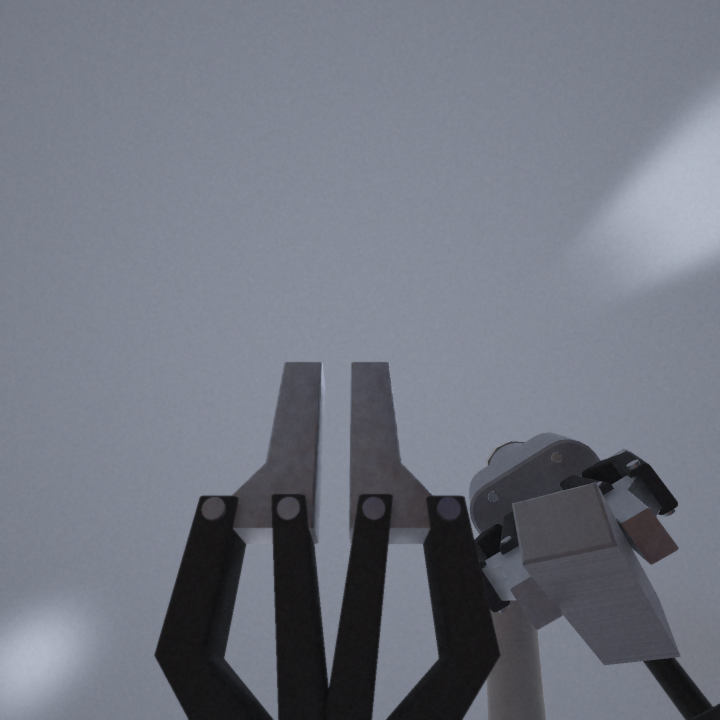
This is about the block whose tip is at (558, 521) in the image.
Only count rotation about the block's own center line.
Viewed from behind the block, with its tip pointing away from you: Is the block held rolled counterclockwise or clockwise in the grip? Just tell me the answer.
counterclockwise
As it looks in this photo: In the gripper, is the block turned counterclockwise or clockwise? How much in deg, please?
clockwise, 20°
